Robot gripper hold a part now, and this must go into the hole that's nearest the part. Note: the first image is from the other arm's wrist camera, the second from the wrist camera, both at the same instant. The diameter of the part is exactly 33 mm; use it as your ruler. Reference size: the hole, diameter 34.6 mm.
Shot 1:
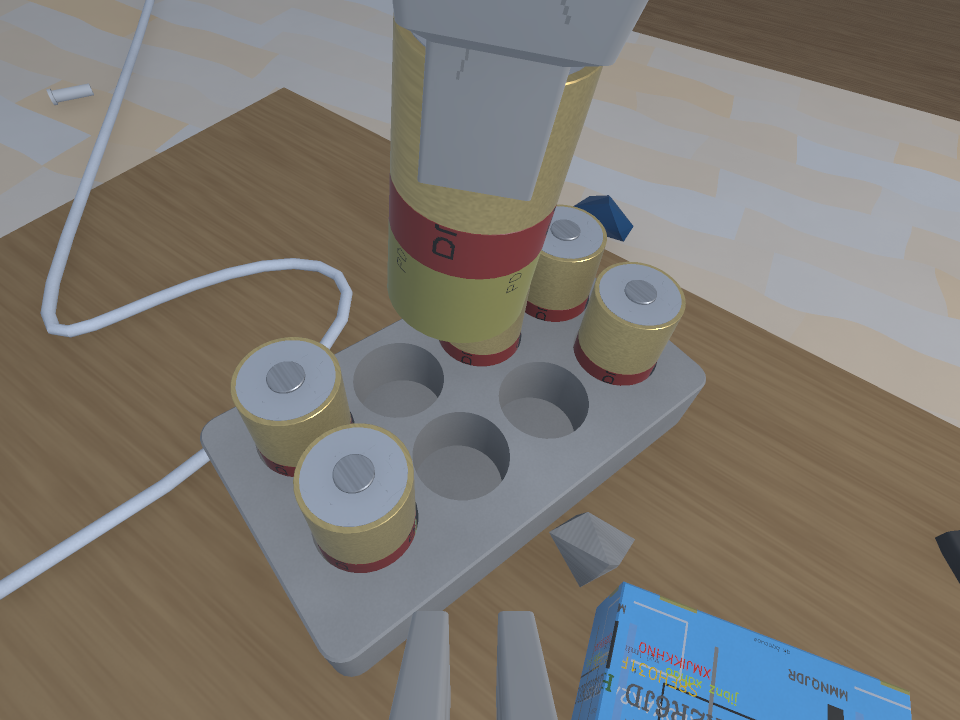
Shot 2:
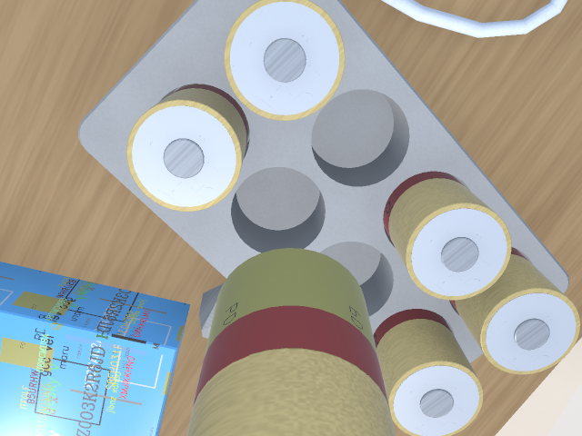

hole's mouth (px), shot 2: (278, 212)
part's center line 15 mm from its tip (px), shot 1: (464, 242)
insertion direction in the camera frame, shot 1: [-0.06, 0.58, 0.81]
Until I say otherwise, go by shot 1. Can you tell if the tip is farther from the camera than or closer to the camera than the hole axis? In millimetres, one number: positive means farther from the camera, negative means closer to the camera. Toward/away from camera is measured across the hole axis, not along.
2.6
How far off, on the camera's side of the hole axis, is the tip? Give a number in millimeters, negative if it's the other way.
-2.6
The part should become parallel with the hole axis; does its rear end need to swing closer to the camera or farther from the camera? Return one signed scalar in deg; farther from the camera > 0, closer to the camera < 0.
2
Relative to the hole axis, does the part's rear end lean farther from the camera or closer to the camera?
closer
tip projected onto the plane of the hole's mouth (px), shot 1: (447, 446)
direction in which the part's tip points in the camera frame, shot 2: [0.00, -0.41, 0.91]
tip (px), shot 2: (291, 313)
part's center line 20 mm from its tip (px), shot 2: (291, 374)
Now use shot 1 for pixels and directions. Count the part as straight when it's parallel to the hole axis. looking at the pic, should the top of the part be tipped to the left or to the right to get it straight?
left
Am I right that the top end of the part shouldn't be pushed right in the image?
Yes
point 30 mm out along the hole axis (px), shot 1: (465, 410)
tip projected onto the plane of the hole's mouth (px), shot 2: (284, 199)
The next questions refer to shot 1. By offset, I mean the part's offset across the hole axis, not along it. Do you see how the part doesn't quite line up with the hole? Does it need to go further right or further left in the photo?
It needs to go further right.
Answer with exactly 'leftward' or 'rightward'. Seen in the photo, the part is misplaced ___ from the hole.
leftward
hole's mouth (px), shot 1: (461, 454)
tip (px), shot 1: (456, 287)
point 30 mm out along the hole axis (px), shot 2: (278, 244)
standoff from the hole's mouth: 81.9 mm
